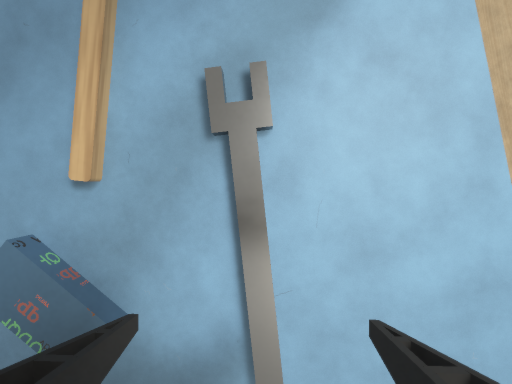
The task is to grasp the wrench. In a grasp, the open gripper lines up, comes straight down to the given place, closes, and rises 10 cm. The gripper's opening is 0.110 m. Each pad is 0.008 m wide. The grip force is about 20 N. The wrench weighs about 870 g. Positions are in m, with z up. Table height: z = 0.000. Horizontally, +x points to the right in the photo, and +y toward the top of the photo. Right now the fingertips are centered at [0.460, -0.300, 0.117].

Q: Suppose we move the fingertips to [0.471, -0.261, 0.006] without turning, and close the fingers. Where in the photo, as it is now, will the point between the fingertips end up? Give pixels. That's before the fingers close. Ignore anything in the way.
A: [270, 215]

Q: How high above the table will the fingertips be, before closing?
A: 0.006 m

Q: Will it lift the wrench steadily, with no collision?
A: Yes
